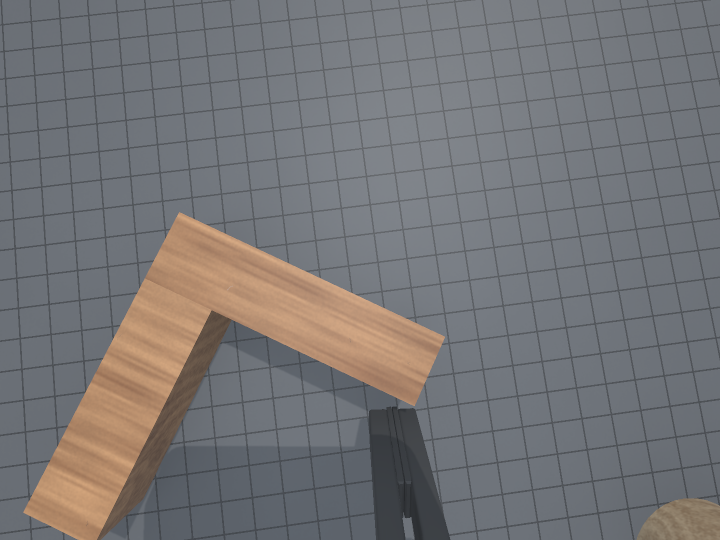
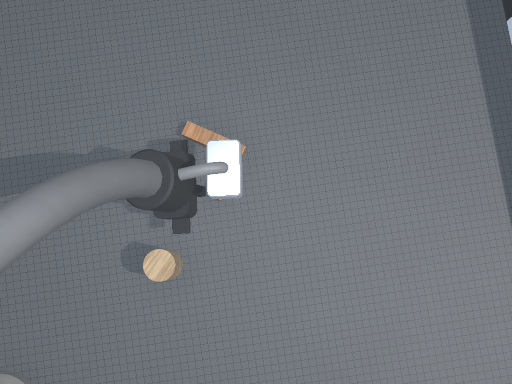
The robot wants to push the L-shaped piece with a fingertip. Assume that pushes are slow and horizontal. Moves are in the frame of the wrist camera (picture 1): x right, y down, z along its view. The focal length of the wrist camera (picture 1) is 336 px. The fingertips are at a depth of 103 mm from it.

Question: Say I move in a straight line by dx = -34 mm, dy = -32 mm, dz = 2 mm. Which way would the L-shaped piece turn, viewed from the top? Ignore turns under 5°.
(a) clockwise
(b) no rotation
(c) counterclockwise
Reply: c

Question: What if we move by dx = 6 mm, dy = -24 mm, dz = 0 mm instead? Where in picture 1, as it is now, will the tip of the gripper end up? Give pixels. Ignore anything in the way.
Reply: [412, 344]
